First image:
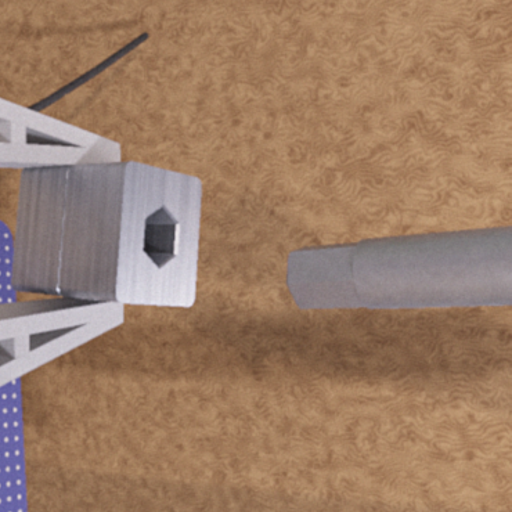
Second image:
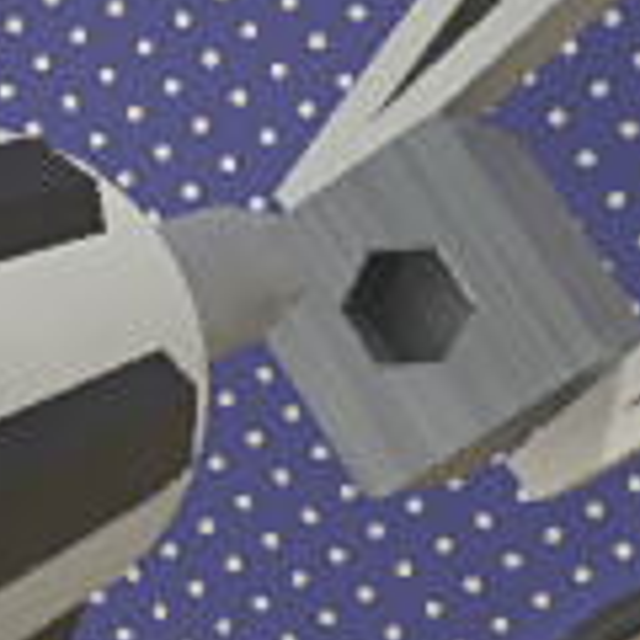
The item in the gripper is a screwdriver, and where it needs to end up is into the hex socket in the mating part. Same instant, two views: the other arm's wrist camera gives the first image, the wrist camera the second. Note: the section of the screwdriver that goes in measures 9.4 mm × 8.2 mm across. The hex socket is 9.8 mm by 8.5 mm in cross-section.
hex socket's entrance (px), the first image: (161, 236)
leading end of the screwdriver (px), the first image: (299, 277)
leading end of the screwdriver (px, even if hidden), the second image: (245, 269)
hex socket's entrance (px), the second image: (404, 307)
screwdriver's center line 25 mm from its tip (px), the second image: (145, 308)
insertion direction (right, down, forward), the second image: [0.43, -0.01, 0.90]
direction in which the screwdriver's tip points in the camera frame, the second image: [0.38, -0.11, 0.92]
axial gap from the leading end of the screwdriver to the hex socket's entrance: 22.9 mm
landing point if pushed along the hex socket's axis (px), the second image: (337, 271)
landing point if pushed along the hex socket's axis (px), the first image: (169, 268)
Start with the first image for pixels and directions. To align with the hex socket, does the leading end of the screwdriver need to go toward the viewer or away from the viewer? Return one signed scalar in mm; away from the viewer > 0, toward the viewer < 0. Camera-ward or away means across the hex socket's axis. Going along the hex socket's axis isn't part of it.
-2.5
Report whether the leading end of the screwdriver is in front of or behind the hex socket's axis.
behind
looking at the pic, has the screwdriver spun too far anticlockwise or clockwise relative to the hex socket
clockwise
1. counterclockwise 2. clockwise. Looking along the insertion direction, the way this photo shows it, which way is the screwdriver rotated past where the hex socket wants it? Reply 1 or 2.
2
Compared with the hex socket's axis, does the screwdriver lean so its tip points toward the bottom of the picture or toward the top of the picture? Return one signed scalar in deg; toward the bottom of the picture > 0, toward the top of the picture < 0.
7
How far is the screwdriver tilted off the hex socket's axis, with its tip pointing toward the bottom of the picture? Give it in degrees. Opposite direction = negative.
7
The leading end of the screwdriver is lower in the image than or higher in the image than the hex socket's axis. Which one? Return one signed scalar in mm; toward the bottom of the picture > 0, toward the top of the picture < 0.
5.1
